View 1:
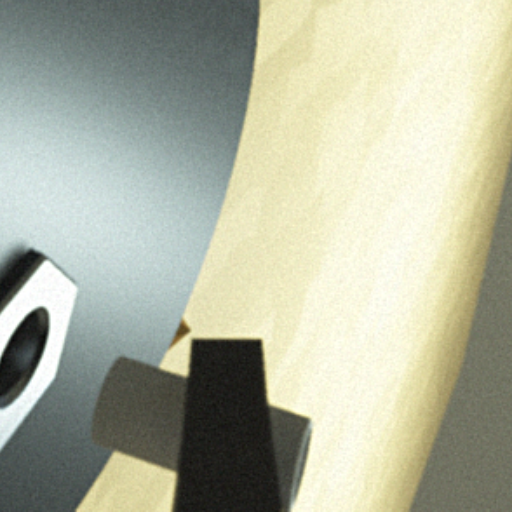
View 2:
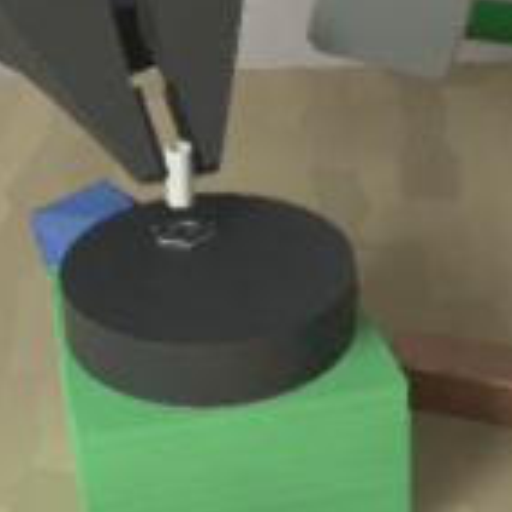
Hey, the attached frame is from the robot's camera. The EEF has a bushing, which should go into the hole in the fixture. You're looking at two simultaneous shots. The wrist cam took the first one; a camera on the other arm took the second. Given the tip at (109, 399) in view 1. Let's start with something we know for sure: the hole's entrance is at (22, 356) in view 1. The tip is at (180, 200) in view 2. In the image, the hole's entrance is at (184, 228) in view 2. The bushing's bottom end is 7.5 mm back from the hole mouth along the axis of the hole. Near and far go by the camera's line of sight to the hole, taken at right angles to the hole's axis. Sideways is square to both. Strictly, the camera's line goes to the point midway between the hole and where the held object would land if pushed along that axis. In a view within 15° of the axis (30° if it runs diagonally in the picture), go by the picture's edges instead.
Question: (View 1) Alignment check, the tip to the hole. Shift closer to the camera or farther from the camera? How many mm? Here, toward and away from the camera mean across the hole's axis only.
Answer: Closer, 0.2 mm
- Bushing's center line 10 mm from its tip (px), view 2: (179, 163)
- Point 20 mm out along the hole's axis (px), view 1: (268, 472)
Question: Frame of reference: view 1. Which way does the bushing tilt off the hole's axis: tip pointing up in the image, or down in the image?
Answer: Down
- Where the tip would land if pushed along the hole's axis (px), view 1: (22, 358)
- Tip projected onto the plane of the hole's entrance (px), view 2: (183, 228)
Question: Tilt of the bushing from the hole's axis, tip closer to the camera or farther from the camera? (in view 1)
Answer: Closer
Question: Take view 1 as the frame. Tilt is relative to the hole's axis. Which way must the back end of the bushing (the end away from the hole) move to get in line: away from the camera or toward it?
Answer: Toward it
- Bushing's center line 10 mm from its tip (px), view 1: (241, 444)
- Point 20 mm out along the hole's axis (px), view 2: (178, 151)
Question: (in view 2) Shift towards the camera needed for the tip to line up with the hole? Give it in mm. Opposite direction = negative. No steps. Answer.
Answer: -0.1
